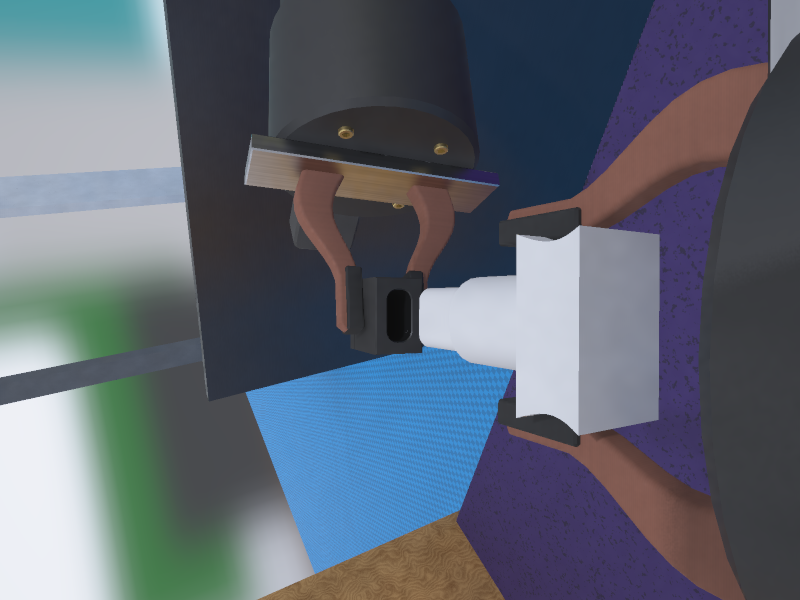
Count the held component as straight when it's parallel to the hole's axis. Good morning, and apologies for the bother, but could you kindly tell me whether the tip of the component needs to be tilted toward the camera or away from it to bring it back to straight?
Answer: Away
